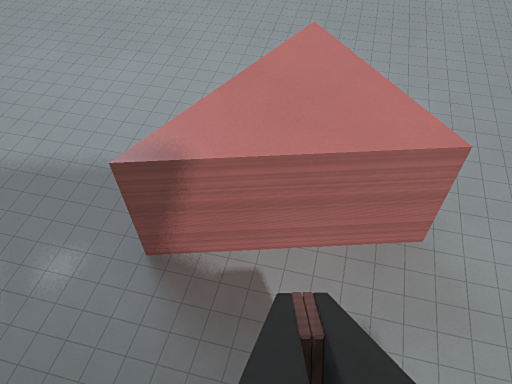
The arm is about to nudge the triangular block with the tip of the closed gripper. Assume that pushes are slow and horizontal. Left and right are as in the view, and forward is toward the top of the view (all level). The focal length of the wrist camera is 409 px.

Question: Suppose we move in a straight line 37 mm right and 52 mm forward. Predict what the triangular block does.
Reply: It slides, and turns counterclockwise by about 25° (seen from above).

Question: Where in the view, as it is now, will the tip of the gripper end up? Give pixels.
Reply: (405, 161)

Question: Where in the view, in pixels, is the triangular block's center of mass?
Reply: (296, 153)
